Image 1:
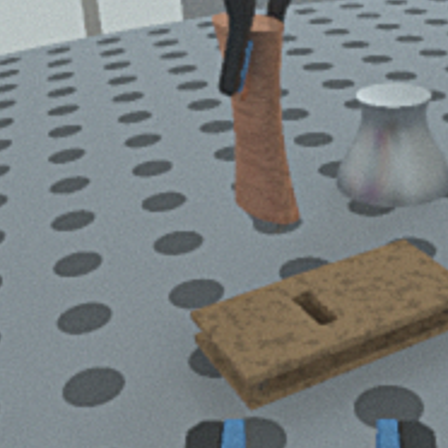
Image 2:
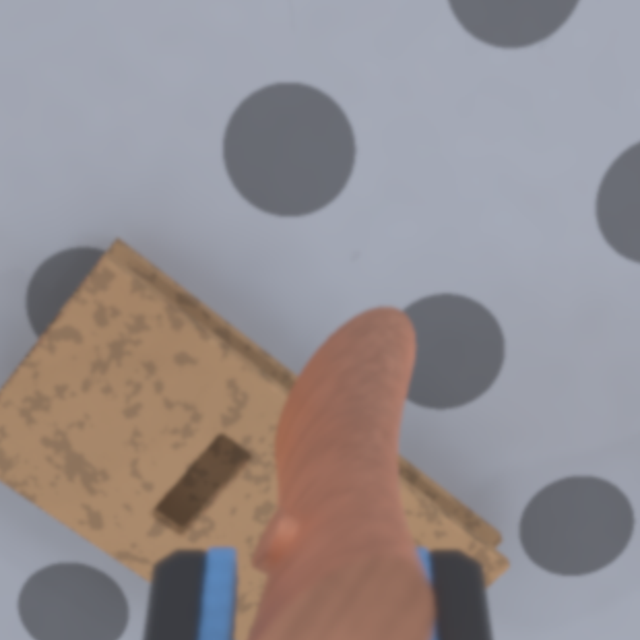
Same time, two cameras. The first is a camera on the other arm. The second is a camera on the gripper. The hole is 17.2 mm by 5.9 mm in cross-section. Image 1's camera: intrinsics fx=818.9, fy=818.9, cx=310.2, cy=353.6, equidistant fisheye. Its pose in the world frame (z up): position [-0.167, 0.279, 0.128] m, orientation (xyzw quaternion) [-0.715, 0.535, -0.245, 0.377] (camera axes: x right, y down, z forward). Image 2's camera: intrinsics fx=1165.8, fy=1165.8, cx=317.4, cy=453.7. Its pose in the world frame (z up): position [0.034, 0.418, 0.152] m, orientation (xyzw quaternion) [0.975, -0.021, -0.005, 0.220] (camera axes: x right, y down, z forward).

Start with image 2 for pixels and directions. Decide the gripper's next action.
Swing the gripped object's back end 3 degrees to the right, pivoting on its tip. Turn it 11 degrees clockwise, as seen from its back end. Move the gripped object 18.1 mm to the left and 23.5 mm further from the camera. Then push it straight in.
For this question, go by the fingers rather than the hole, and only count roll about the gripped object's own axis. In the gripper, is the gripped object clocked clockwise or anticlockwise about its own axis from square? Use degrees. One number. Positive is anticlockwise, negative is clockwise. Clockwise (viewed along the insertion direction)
-29
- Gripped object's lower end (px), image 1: [268, 229]
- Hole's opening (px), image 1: [314, 307]
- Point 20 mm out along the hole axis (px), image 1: [310, 245]
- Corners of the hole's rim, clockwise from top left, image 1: [290, 297], [308, 290], [339, 318], [321, 325]
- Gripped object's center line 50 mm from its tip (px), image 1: [252, 72]
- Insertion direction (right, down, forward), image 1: [0.05, 0.80, 0.60]
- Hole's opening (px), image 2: [200, 486]
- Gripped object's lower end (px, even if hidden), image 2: [345, 376]
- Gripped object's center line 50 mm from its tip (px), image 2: [328, 587]
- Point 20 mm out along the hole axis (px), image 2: [186, 556]
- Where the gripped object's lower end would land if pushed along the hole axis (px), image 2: [343, 345]
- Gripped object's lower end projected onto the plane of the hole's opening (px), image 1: [271, 262]
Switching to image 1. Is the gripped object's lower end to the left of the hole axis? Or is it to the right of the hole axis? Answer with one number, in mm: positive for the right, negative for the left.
-11.4
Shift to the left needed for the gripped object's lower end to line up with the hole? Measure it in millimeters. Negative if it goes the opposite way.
-11.4
